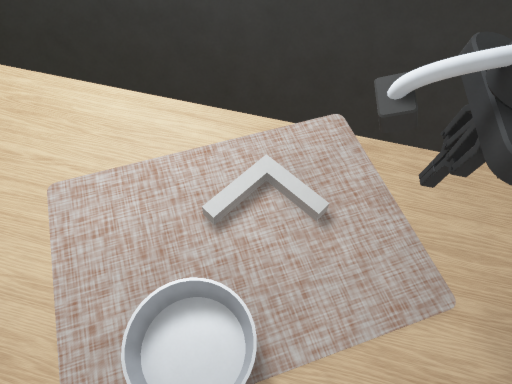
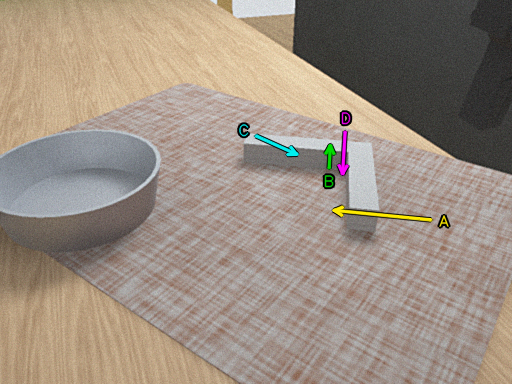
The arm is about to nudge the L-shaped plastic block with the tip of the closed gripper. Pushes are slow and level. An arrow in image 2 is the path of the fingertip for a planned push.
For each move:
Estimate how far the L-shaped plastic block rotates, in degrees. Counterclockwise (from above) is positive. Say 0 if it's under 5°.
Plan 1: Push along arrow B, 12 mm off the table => 0
